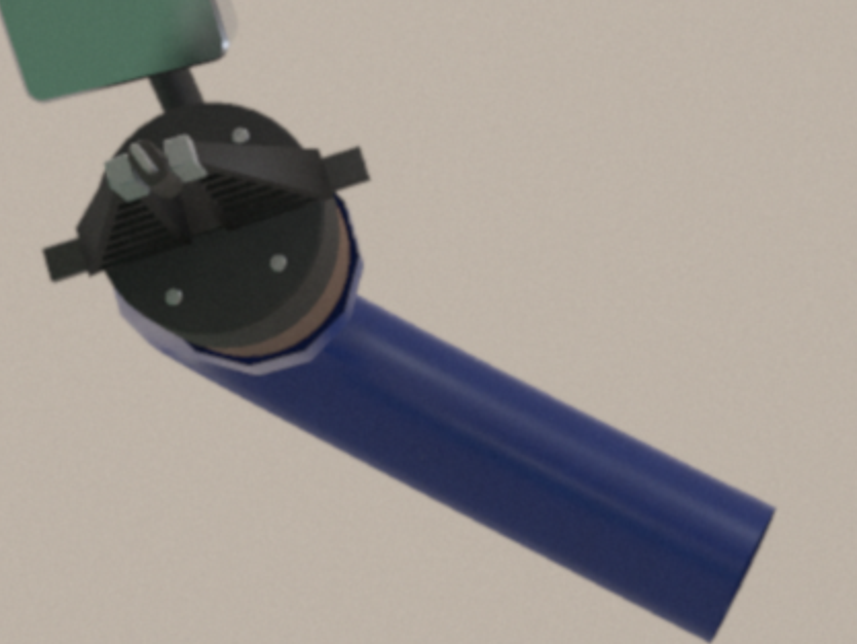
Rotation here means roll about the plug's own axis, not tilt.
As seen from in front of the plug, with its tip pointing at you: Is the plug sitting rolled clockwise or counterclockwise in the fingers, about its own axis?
counterclockwise
